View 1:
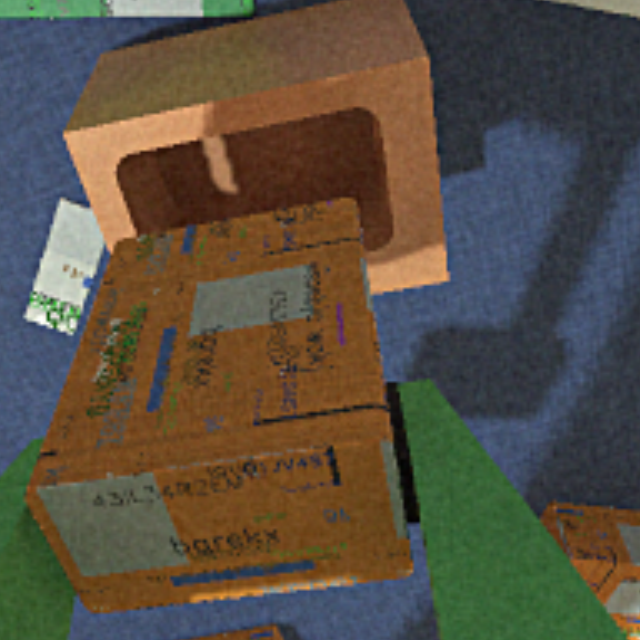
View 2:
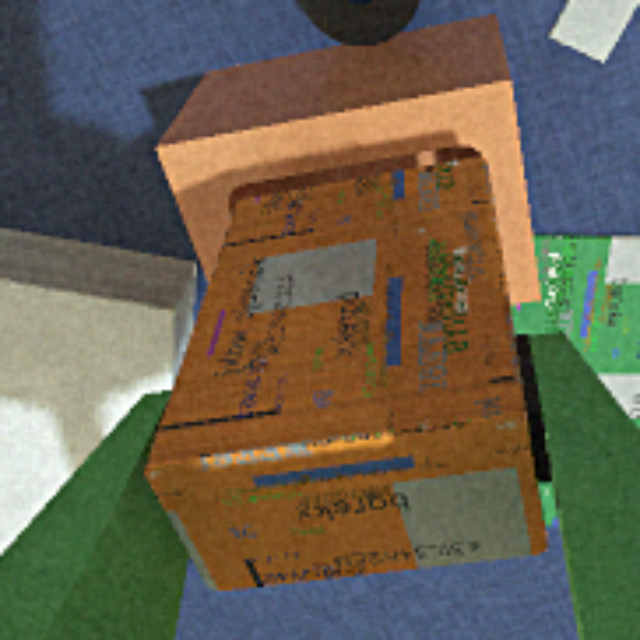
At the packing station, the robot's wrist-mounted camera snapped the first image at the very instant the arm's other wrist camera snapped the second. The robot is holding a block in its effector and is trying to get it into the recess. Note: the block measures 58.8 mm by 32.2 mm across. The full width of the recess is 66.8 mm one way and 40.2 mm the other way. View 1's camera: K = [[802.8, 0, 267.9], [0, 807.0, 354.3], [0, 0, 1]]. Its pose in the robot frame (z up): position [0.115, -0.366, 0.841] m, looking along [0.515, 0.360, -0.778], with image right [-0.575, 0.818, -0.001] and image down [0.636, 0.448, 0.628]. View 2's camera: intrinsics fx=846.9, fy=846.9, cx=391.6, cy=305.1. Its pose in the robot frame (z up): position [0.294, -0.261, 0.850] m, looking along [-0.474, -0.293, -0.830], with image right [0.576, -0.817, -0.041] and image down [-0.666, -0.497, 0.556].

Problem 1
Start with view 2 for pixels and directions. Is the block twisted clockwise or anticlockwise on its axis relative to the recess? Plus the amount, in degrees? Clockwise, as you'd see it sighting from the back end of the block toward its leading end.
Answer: 0°
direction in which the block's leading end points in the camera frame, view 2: [0.02, -0.59, 0.81]
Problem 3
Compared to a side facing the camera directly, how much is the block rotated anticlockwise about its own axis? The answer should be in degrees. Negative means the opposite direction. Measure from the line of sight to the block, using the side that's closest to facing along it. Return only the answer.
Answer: 16
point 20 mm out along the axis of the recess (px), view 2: (361, 275)
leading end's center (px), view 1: (246, 276)
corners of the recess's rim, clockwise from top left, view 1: (108, 158), (377, 102), (396, 247), (156, 290)
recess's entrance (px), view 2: (367, 234)
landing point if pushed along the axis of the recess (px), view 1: (248, 237)
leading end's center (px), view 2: (372, 237)
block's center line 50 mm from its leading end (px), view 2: (362, 377)
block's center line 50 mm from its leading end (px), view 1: (235, 408)
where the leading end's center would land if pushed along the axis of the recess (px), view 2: (377, 201)
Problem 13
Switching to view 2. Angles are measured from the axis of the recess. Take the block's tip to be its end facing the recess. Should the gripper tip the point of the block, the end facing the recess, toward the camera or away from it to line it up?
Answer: Away from it
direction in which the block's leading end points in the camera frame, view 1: [0.02, -0.59, 0.81]
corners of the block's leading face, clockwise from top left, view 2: (232, 200), (486, 154), (505, 272), (273, 310)
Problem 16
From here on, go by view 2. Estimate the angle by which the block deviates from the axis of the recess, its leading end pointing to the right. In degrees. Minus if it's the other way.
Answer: -1
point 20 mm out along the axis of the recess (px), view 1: (257, 245)
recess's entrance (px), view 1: (258, 204)
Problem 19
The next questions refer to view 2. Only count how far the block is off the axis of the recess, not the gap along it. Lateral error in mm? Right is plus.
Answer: 1.5 mm
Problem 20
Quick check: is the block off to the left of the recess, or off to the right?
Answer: It's off to the right.
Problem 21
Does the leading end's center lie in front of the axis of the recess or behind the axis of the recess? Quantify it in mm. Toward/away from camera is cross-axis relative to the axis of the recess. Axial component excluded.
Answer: in front, 10.0 mm
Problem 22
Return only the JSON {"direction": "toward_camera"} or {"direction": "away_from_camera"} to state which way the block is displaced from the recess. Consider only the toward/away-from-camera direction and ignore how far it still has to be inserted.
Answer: {"direction": "toward_camera"}
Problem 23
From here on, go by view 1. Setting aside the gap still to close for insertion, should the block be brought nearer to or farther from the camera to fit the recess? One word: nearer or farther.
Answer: nearer
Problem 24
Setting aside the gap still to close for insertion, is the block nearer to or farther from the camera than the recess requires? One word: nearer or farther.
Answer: farther
